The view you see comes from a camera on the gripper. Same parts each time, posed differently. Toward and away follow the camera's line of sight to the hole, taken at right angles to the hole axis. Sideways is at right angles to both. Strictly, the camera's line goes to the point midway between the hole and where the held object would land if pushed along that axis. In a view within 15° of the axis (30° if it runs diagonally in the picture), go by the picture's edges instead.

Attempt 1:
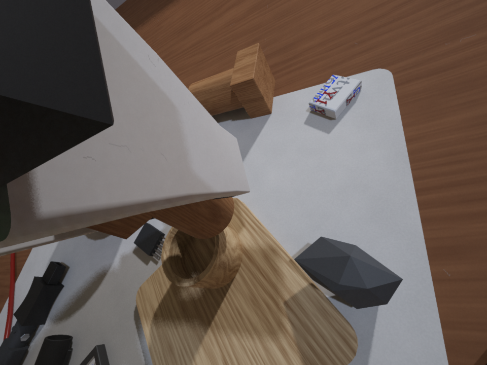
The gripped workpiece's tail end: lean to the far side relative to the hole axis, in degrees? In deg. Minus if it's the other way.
-9

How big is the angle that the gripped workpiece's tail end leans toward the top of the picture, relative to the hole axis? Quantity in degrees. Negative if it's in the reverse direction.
+4
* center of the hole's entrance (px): (188, 247)

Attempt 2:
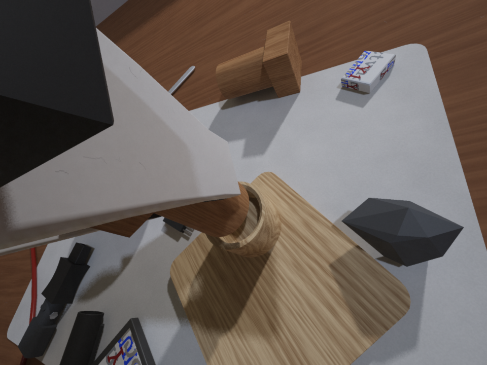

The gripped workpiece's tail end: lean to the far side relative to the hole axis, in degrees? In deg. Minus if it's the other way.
0

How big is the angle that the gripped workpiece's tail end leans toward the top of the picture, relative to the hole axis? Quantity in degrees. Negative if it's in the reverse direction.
0
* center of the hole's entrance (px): (232, 213)

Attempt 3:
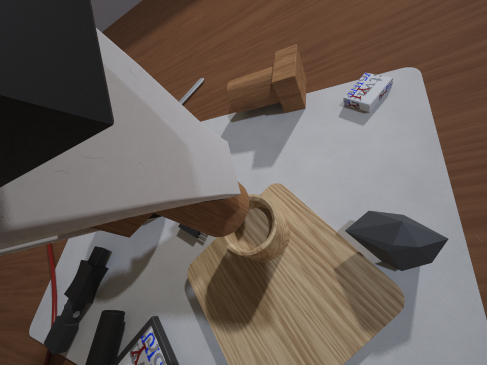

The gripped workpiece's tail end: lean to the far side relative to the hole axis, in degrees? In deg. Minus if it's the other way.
0

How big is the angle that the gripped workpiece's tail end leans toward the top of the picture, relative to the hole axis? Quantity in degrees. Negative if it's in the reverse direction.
0
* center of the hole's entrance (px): (247, 223)

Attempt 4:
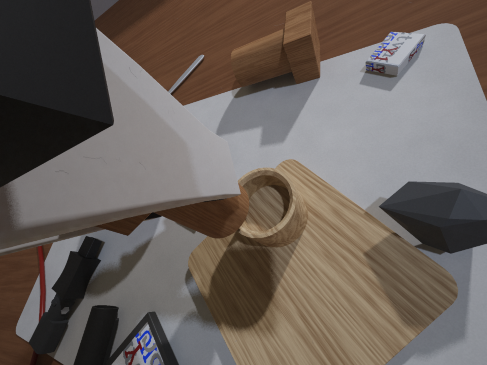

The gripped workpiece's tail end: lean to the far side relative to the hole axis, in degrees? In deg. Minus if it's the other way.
+1

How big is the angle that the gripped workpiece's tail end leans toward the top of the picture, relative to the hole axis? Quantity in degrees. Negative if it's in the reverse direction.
+2
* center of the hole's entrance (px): (258, 200)

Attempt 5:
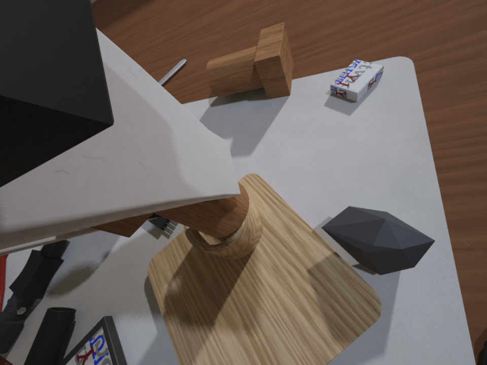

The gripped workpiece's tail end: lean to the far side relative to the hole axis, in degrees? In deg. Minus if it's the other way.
+3

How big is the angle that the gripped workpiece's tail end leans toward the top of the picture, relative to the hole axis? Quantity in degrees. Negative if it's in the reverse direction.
-3
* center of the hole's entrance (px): (213, 214)
